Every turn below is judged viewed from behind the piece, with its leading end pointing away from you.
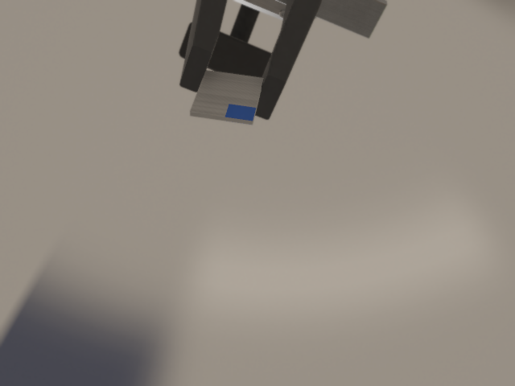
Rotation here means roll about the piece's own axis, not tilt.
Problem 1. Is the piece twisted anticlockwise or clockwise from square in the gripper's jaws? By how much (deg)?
Clockwise, 15.6°

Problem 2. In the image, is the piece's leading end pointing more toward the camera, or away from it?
Toward
